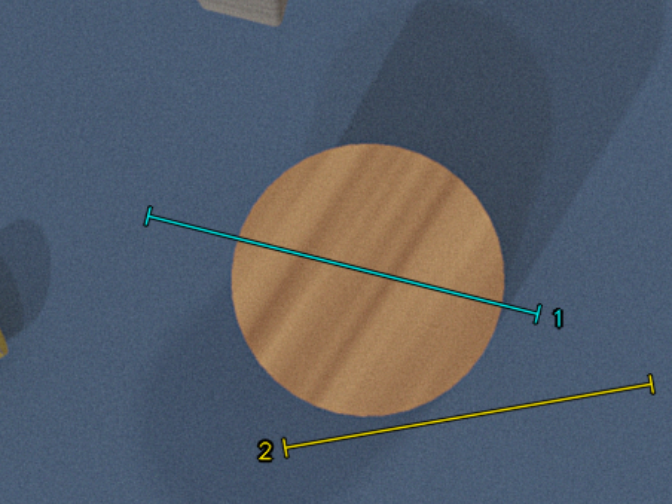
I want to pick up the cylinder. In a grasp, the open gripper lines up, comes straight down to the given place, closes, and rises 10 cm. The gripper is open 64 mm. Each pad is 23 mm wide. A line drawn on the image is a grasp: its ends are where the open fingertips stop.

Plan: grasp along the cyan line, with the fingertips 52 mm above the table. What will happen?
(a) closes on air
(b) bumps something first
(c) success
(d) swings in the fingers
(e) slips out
a
